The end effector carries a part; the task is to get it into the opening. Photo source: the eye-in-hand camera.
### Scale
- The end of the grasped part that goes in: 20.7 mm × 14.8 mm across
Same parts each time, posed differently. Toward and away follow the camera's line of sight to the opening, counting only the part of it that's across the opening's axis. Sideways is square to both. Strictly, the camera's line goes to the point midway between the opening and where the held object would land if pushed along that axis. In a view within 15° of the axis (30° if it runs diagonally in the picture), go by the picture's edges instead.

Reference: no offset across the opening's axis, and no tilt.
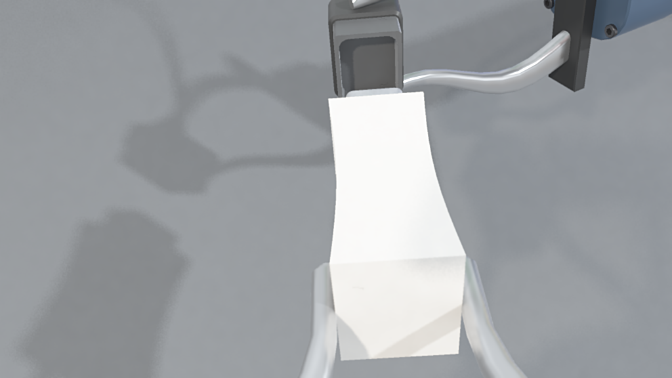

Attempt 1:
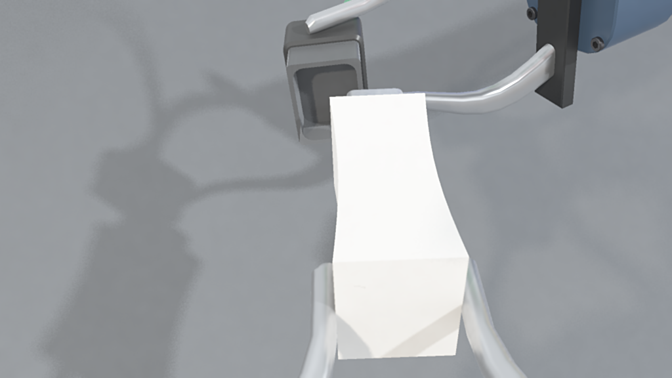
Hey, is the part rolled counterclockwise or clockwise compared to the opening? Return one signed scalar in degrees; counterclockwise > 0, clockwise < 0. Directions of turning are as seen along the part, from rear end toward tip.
-4
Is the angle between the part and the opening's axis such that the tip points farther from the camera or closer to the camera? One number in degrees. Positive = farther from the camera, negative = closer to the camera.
0
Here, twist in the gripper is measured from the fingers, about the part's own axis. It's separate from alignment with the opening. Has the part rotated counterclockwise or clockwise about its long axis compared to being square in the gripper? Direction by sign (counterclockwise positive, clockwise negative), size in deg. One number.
-2
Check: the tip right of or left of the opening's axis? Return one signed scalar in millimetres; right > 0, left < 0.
12.5

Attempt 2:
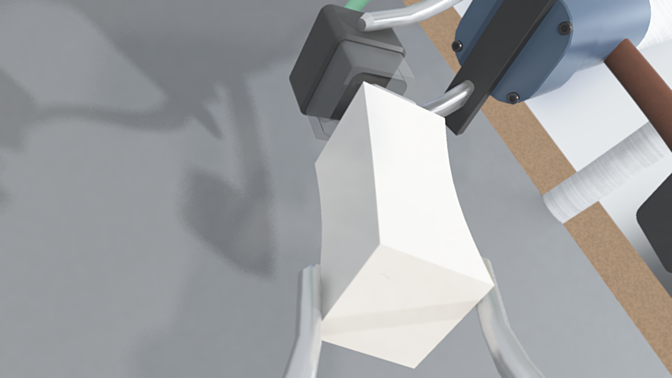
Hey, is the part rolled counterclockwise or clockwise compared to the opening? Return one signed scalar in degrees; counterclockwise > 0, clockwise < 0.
-3
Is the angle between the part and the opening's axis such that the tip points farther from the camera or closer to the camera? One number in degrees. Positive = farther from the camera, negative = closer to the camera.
17
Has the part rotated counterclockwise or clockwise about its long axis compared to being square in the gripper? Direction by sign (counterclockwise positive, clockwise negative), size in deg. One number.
-31
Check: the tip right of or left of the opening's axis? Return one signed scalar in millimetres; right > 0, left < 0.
1.3

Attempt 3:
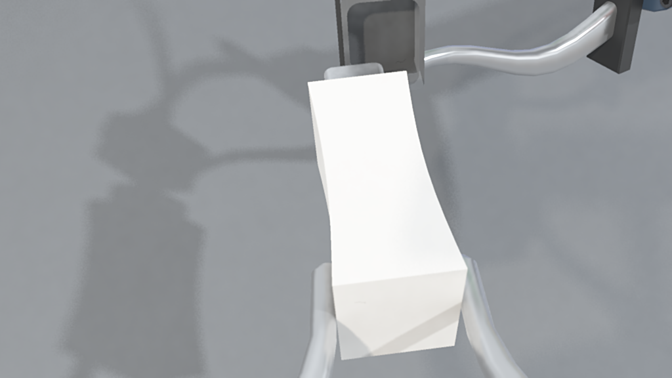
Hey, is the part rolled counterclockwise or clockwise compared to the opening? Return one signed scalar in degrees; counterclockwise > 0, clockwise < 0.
0
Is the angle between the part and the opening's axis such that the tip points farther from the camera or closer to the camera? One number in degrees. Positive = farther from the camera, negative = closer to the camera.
-9
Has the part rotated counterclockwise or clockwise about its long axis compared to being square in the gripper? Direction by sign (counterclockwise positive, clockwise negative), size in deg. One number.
-1
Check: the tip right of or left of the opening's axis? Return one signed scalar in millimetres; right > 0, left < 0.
-9.2

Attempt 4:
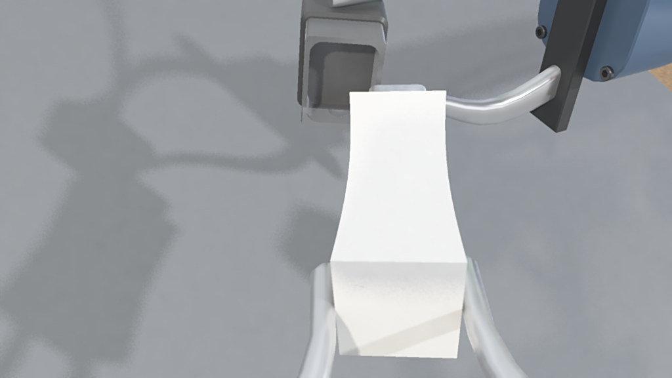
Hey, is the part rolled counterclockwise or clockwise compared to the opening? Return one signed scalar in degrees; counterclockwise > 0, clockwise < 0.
8
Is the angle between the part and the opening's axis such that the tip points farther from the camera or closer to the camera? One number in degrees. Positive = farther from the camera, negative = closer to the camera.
0
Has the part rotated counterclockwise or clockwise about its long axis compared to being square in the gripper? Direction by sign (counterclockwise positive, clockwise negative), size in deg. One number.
-1
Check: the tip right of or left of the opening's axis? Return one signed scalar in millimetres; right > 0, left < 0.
13.8
